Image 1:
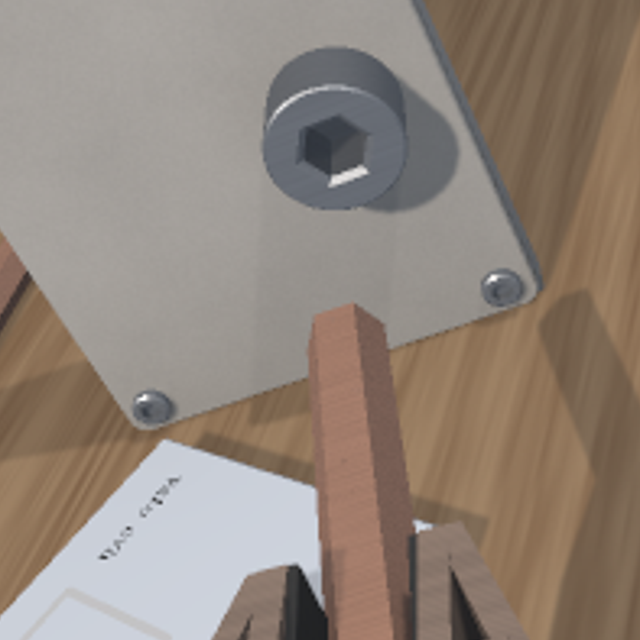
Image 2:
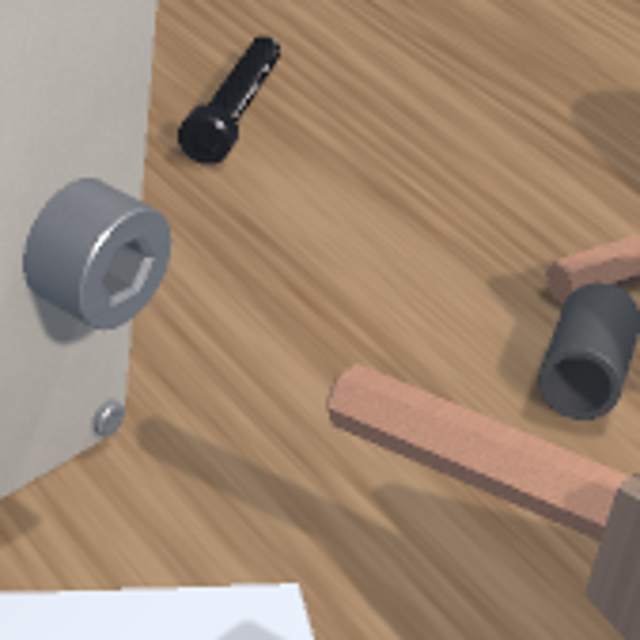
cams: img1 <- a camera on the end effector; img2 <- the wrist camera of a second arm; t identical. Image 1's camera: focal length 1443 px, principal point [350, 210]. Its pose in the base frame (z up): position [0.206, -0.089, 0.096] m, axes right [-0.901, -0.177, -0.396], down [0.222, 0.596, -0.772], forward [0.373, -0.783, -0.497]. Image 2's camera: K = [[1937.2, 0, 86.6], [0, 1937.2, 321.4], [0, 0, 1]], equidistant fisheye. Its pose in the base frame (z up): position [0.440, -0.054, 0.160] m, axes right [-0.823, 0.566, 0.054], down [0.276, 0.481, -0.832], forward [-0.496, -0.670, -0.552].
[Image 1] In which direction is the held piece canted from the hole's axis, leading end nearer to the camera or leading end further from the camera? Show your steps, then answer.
Leading end at [345, 334]
30 mm back along its center line: [362, 494]
If it were straight, that would be at [345, 513]
The difference has a component of 18.5 px nearer to the camera
At about 7.17 px/mm, that's 18.5 / 7.17 = 2.6 mm
Its back end leans asin(2.6 / 30) = 5° that way, so its leading end points further from the camera
=> further
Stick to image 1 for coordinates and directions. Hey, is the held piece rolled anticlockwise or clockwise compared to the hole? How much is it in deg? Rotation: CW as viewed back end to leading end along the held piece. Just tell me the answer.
clockwise, 4°
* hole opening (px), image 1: [334, 151]
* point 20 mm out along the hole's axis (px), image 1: [334, 227]
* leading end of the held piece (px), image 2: [341, 392]
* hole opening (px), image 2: [128, 270]
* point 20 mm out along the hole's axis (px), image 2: [225, 324]
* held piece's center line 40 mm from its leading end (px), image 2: [584, 496]
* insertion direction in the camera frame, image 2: [-0.72, -0.42, 0.56]
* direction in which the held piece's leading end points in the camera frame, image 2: [-0.78, -0.34, 0.53]
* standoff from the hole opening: 41.7 mm
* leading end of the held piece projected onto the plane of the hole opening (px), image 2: [131, 276]
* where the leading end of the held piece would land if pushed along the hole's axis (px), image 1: [345, 157]
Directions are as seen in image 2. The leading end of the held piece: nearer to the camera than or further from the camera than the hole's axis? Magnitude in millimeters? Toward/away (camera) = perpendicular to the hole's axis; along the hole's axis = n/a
further, 1.7 mm
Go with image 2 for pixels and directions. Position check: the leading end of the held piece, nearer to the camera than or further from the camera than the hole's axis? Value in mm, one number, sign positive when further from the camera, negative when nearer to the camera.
1.7
